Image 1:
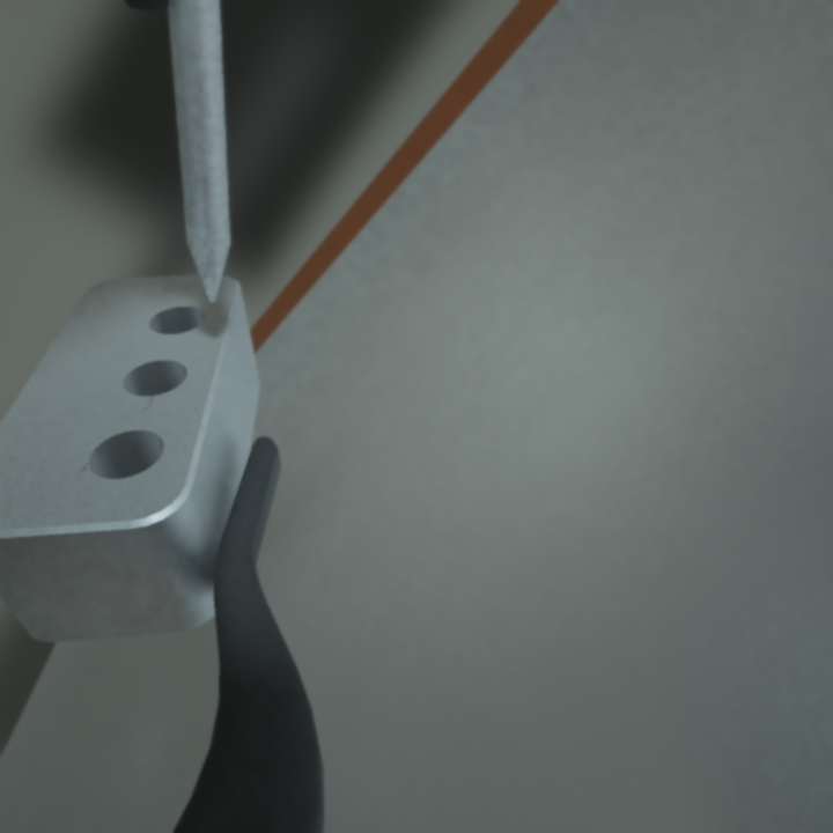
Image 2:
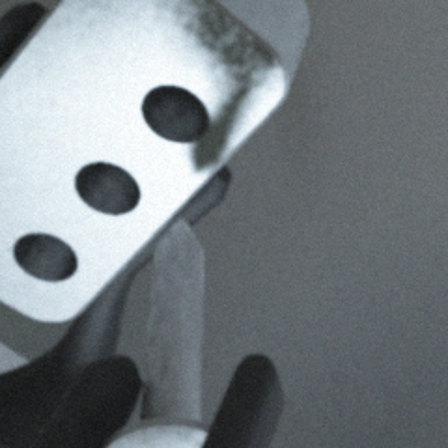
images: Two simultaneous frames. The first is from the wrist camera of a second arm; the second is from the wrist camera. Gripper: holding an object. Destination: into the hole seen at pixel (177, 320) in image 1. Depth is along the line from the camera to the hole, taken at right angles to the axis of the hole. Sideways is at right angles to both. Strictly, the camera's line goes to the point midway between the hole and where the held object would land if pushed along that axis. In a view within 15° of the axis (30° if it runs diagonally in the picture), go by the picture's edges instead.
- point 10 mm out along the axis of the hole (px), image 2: [151, 159]
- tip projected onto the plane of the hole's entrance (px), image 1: [223, 345]
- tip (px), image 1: [212, 300]
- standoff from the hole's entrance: 6.1 mm
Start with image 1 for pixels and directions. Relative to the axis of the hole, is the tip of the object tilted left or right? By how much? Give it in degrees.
9° left
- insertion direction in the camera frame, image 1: [-0.01, 0.76, 0.65]
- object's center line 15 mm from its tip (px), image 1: [203, 162]
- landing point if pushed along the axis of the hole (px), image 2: [194, 192]
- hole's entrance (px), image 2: [175, 114]
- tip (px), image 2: [181, 221]
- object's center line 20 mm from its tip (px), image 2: [175, 330]
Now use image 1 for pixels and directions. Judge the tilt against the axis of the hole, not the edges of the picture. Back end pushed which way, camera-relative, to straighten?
Toward the camera.
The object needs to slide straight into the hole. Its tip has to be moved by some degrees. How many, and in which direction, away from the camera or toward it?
6 degrees, away from the camera.
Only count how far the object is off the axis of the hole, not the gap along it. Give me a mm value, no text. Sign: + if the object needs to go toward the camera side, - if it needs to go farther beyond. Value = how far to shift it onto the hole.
-8.2
